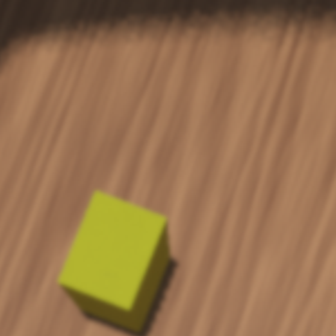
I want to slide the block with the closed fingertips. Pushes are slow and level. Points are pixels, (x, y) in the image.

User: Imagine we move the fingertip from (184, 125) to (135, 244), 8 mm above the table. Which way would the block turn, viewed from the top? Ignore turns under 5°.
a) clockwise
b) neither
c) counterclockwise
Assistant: b
